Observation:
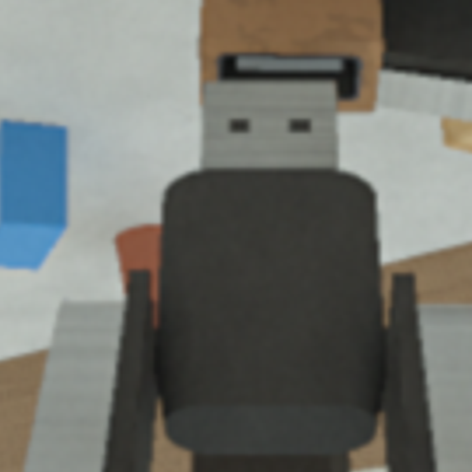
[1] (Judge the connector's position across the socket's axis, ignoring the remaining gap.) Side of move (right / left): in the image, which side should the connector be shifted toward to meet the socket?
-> Right

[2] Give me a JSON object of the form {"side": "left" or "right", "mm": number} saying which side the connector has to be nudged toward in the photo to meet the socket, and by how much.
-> {"side": "right", "mm": 1.8}

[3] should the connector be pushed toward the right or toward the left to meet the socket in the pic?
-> toward the right
